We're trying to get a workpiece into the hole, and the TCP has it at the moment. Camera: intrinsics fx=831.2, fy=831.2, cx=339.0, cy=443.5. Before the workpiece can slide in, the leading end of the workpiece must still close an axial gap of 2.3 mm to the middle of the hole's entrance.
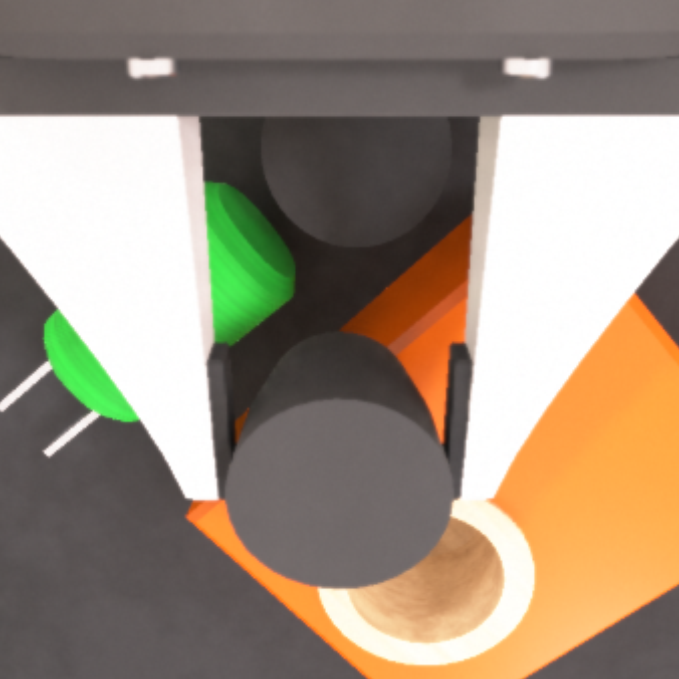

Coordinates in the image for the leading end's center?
[339, 398]

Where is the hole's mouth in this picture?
[424, 580]

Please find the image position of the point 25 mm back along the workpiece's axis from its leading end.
[339, 485]

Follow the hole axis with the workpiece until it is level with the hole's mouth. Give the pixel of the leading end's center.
[340, 392]

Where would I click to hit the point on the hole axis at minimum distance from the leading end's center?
[424, 588]

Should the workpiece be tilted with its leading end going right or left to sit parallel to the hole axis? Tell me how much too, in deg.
Right, 4 degrees

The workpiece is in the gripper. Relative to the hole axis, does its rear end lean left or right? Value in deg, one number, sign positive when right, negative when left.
4

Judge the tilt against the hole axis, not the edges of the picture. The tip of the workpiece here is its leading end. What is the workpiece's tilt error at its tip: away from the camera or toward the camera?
The tip is off by 4° toward the camera.

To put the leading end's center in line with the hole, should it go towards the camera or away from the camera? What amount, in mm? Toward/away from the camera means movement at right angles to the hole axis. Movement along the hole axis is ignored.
Away, 35 mm

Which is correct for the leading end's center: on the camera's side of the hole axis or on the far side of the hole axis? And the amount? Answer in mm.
Camera's side, 35 mm

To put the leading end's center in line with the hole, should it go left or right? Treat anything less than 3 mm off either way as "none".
Right

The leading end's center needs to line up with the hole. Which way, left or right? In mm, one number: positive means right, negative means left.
16
